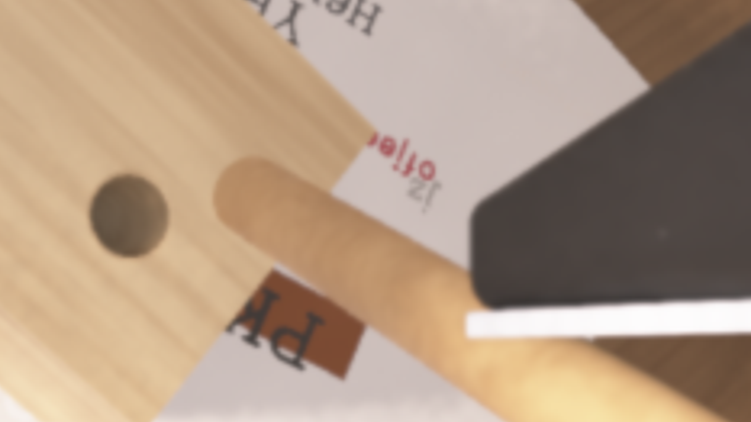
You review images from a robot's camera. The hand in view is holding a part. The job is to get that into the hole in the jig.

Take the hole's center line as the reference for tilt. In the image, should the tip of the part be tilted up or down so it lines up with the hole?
down
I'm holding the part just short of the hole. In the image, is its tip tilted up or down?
Up
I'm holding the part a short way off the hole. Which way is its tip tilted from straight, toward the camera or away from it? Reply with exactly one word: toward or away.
away
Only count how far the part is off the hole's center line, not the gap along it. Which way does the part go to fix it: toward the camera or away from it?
Toward the camera, 0.7 mm.
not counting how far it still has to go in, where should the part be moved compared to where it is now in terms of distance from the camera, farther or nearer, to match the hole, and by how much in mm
nearer, 0.7 mm
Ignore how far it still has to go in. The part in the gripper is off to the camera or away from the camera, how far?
Away from the camera, 0.7 mm.
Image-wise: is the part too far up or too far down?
Too far down
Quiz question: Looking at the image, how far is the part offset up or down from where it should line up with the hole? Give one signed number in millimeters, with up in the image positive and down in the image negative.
-1.2 mm
